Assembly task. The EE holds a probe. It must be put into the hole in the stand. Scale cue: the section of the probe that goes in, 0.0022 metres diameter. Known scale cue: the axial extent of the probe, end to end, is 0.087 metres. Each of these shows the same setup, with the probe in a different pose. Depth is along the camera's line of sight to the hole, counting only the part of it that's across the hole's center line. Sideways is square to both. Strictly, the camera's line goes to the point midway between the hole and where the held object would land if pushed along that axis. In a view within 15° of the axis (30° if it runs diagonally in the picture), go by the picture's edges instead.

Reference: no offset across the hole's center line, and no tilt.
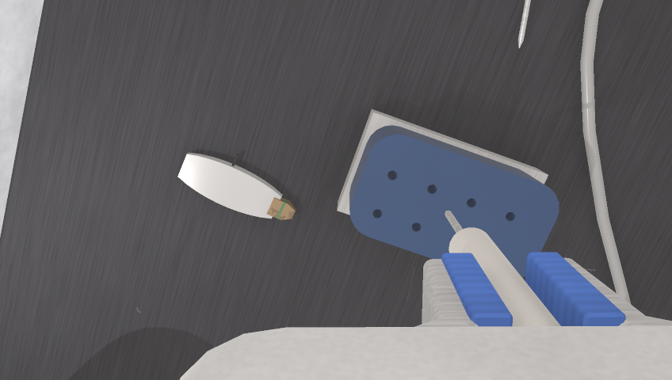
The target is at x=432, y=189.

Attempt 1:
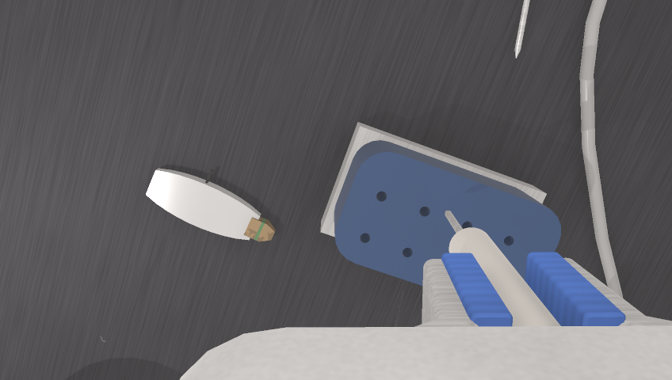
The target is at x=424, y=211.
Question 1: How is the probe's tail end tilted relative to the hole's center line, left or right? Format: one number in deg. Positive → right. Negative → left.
-2

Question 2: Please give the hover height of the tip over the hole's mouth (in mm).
11

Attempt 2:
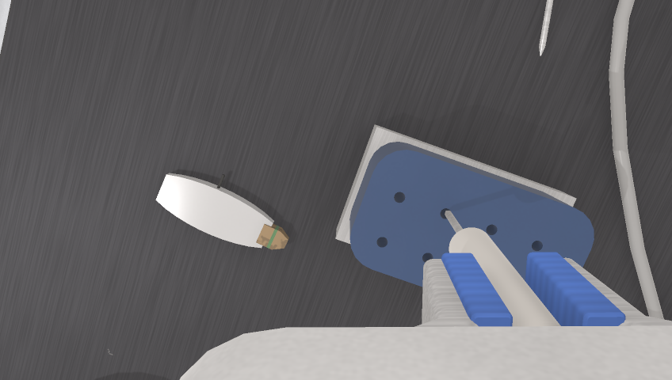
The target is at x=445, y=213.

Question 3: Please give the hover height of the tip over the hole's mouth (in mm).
0

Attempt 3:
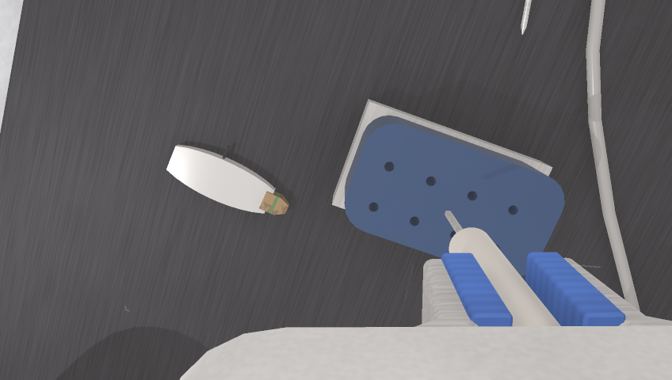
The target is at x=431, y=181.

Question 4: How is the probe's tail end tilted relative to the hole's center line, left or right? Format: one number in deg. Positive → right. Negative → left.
0

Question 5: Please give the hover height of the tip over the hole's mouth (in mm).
20

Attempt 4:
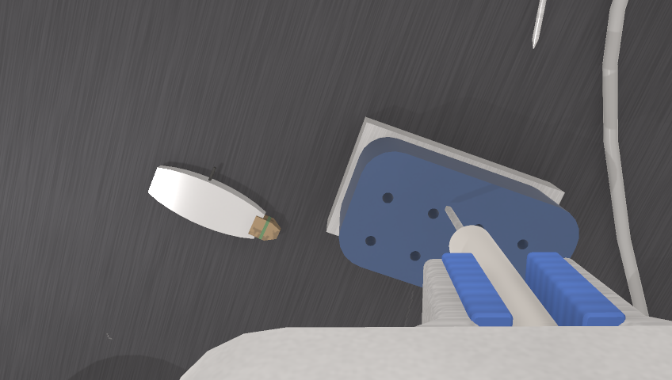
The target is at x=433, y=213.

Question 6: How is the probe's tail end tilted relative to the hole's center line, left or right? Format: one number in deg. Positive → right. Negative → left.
0

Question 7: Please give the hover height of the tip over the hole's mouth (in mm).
2

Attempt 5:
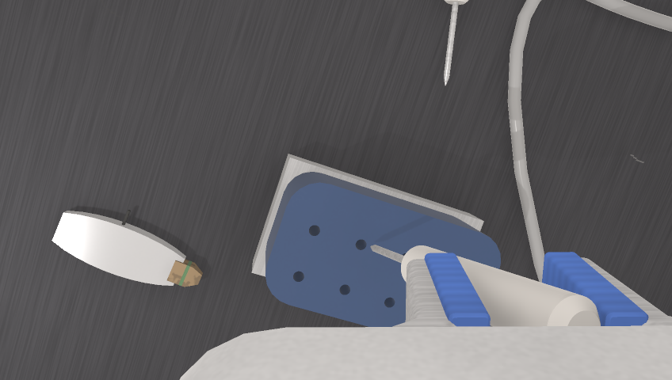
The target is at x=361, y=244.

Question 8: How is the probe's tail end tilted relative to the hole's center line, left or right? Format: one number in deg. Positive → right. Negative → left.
11

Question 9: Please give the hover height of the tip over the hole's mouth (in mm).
2

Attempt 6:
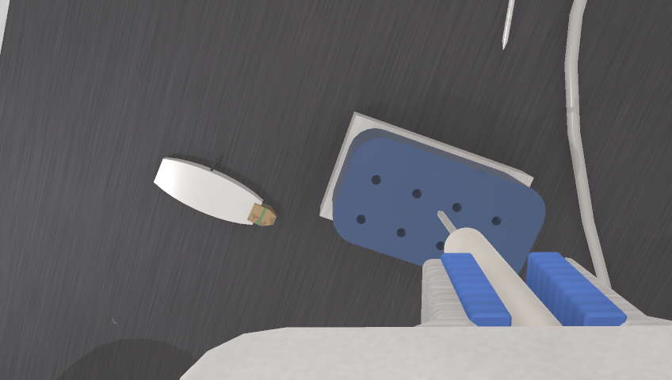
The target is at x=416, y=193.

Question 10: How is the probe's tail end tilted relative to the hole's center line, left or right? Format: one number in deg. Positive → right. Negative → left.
0

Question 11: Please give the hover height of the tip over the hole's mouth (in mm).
23

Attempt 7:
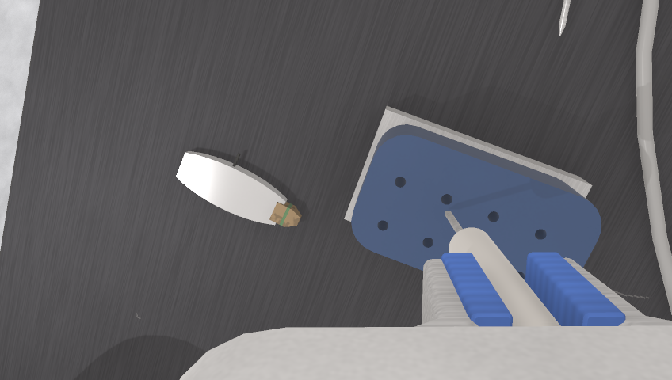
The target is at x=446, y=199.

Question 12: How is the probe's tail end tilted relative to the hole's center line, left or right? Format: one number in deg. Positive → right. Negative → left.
6

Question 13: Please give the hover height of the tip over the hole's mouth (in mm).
1
